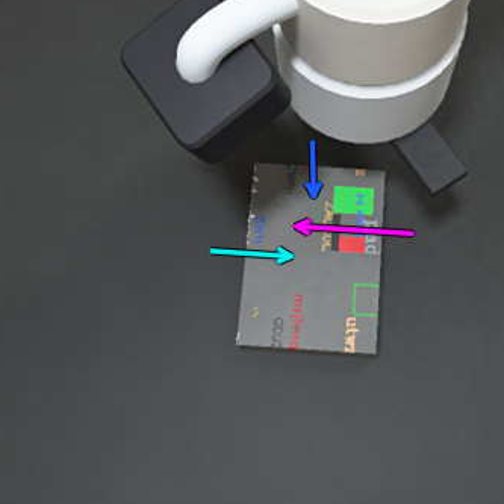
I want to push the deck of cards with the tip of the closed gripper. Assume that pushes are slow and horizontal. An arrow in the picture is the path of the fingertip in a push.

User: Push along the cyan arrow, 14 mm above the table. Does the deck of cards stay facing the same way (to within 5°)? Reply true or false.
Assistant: true
